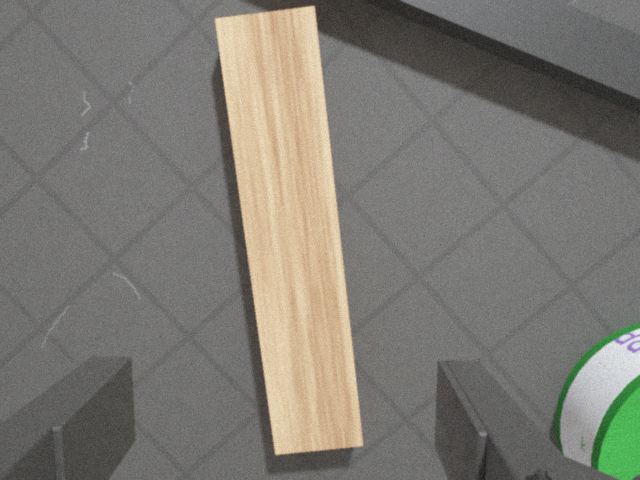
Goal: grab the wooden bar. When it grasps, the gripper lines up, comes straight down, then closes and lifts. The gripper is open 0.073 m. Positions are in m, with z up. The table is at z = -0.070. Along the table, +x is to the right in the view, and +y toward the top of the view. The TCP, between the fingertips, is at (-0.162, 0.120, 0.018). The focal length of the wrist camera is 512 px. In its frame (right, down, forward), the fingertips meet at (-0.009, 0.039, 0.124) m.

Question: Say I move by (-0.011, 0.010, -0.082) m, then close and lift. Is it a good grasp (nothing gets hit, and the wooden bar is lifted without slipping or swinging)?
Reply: Yes

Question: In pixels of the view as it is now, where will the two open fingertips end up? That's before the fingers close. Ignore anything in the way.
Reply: (182, 281) and (365, 282)

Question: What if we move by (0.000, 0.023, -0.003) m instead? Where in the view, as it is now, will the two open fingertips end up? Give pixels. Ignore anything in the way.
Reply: (133, 305) and (436, 308)

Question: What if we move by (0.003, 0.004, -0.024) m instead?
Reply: (173, 346) and (427, 349)
